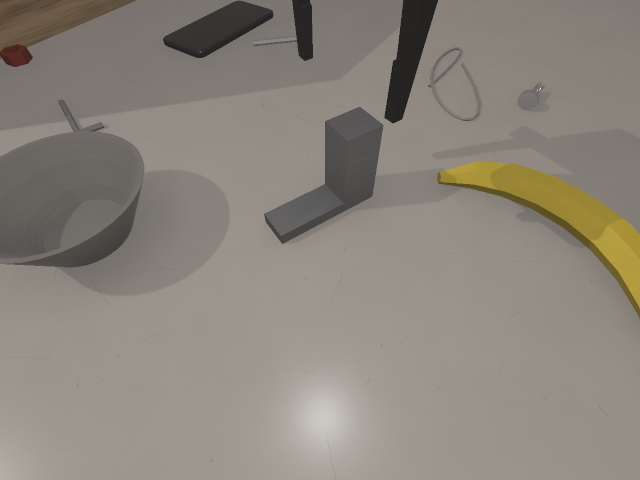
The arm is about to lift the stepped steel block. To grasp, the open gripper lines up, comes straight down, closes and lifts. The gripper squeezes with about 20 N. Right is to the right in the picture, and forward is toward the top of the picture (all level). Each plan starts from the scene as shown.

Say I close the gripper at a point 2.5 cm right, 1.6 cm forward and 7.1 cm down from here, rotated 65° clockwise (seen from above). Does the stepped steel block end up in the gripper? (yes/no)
no

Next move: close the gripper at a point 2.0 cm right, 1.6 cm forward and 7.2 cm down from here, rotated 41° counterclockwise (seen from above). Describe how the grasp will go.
It slips out as the fingers close.

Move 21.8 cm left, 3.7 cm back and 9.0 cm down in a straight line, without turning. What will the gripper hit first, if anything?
The bowl

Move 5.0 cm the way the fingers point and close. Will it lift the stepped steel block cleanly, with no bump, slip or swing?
Yes.

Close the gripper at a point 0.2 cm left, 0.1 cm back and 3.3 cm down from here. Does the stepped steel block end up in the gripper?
Yes

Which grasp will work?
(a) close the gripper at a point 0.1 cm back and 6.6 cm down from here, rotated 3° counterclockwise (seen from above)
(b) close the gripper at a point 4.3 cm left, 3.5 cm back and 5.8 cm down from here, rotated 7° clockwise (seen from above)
(a)
